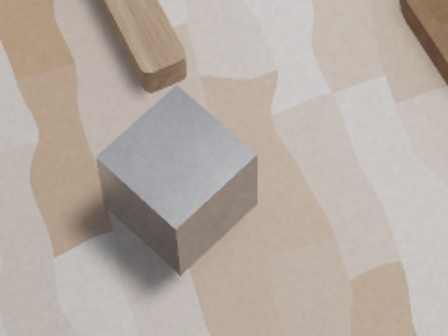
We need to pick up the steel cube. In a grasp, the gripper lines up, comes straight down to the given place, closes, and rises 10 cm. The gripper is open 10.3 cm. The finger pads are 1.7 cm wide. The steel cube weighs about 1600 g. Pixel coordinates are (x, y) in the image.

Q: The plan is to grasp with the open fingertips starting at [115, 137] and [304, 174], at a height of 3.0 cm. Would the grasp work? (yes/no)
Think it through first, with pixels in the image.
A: Way in: clear.
The fingers overlap it by 2.9 cm from their tips.
They meet a corner or a slope.
That's too steep for friction to hold.
Answer: no
